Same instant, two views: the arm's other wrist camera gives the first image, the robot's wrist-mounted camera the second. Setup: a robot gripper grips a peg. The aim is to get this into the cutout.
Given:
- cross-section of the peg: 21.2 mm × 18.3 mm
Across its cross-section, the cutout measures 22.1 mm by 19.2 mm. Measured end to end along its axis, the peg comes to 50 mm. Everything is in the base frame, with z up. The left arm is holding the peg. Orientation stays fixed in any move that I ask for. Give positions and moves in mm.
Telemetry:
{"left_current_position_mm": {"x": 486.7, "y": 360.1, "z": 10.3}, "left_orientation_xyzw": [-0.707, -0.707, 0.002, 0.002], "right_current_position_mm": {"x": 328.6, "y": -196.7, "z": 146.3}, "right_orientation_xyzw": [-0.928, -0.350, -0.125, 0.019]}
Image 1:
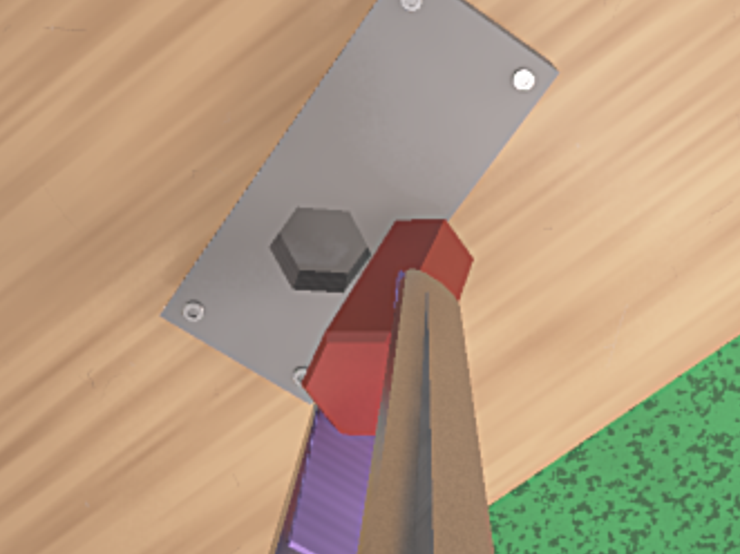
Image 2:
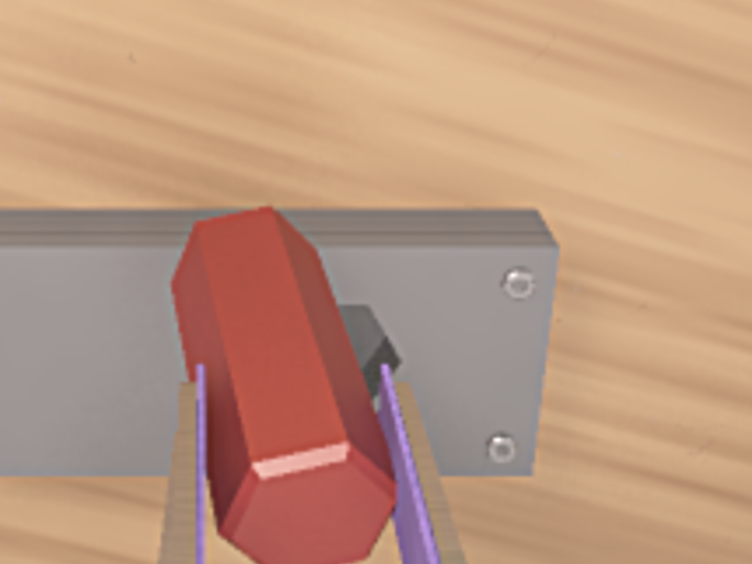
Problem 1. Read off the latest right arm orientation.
[-0.928, -0.350, -0.125, 0.019]
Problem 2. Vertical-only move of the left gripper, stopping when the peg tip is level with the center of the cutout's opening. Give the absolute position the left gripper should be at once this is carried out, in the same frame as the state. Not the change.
{"x": 486.7, "y": 360.1, "z": 6.0}
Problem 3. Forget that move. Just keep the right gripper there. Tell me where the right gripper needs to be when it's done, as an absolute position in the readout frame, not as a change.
{"x": 328.6, "y": -196.7, "z": 146.3}
